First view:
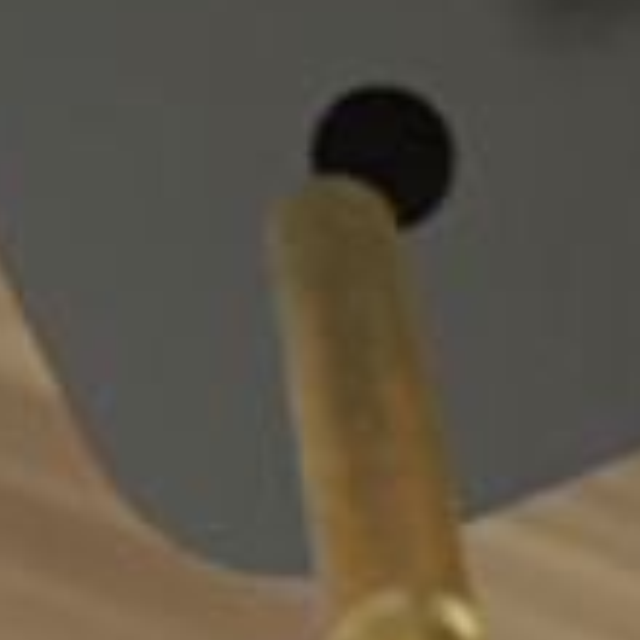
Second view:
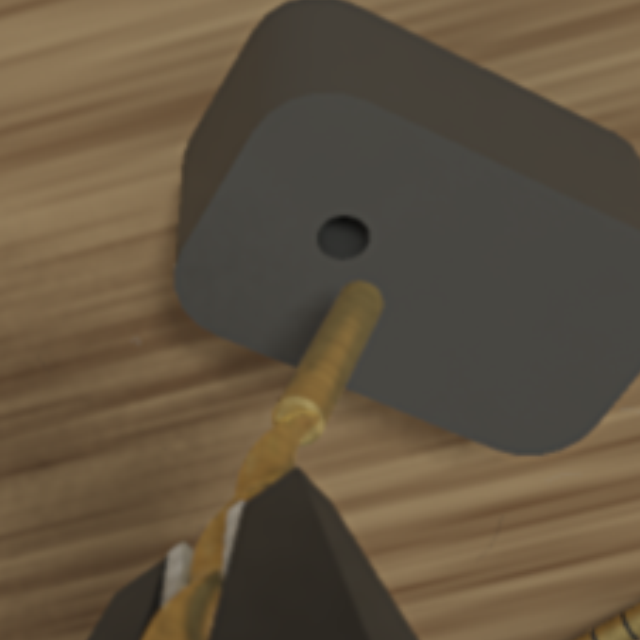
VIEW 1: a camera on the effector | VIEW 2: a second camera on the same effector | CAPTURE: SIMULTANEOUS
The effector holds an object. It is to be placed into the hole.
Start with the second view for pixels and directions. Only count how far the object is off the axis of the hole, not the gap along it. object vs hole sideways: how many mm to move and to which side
2 mm, left
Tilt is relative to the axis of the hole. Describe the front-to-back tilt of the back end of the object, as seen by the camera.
Leaning toward the camera
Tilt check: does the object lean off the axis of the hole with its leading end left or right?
right
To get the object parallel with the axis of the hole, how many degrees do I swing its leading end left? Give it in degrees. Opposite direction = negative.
15
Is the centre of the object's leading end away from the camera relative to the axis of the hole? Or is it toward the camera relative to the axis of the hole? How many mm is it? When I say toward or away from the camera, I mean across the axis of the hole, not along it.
toward, 2 mm
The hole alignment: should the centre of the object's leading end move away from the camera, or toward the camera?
away
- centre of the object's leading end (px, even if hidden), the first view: [330, 230]
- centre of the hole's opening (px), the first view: [383, 159]
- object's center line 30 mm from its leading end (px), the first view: [391, 569]
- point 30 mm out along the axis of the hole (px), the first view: [385, 242]
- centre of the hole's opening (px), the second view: [343, 237]
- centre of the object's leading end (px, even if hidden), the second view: [362, 300]
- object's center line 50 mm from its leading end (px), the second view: [266, 480]
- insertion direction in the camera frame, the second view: [-0.04, -0.51, 0.86]
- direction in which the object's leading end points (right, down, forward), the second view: [0.23, -0.31, 0.92]
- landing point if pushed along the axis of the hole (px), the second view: [353, 224]
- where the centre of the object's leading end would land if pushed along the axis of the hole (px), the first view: [335, 177]
